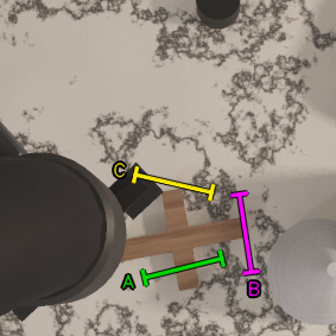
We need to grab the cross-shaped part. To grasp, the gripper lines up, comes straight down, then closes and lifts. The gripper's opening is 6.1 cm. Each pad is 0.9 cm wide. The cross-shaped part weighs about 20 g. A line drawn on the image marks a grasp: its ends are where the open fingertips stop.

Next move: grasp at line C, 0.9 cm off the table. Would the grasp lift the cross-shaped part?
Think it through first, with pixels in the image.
Open fingertips: (135, 174) and (211, 192)
Way in: clear.
The fingers overlap it by 0.4 cm from their tips.
They meet a corner or a slope.
That's too steep for friction to hold.
Answer: No.
